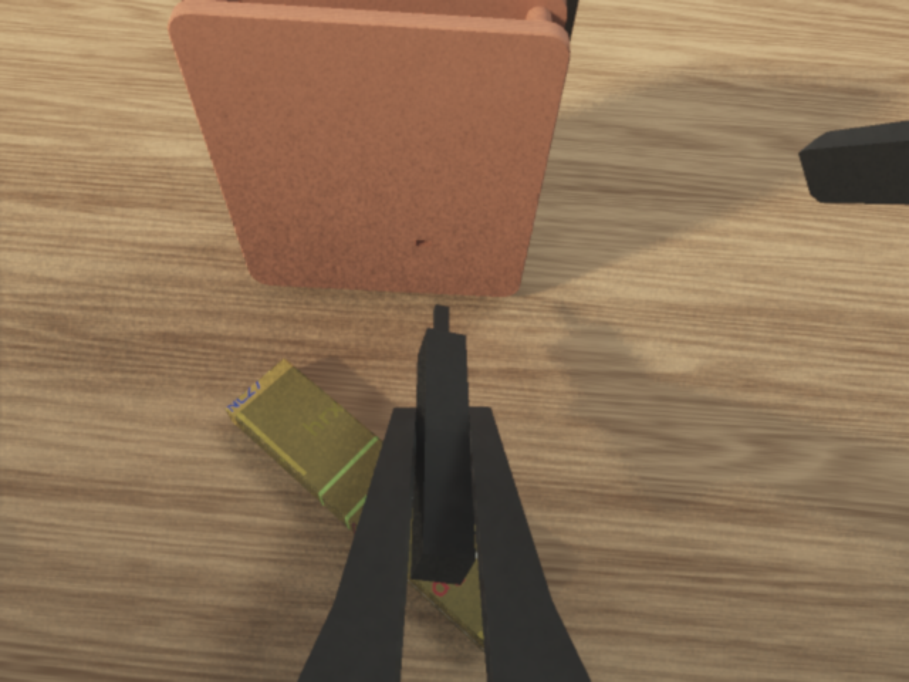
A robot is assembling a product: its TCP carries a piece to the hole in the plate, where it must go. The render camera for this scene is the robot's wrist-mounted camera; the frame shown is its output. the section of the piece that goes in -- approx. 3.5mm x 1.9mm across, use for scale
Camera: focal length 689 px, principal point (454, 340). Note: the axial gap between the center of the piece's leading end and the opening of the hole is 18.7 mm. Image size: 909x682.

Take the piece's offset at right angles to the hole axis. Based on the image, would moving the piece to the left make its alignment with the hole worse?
No
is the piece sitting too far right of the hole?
yes
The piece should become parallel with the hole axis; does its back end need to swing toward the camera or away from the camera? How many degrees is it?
away, 15°
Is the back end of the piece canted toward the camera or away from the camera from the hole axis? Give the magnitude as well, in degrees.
toward, 15°
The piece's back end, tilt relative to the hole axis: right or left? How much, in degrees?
right, 2°
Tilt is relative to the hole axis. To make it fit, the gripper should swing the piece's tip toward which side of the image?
Right
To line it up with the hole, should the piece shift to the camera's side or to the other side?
the camera's side
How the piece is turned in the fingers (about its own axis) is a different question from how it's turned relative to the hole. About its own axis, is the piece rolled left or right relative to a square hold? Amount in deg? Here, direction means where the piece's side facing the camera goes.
Hard to tell from this view: probably between 9° right and 47° right. A closer look or another angle would help.
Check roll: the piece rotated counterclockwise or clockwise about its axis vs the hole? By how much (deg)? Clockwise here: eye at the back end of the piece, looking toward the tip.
Can't tell exactly from this view: somewhere between 46° clockwise and 8° clockwise. A closer look or another angle would help.
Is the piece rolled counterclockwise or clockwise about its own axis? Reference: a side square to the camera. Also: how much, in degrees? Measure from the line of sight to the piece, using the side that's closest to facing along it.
Hard to tell from this view: somewhere between 20° clockwise and 18° counterclockwise. A closer look or another angle would help.
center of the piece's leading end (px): (441, 308)
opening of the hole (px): (423, 243)
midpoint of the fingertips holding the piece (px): (442, 419)
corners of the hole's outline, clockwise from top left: (415, 239), (431, 240), (431, 246), (415, 246)
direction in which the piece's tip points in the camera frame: [-0.02, -0.69, 0.72]
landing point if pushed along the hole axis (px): (444, 248)
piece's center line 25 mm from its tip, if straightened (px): (437, 399)
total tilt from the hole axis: 15°
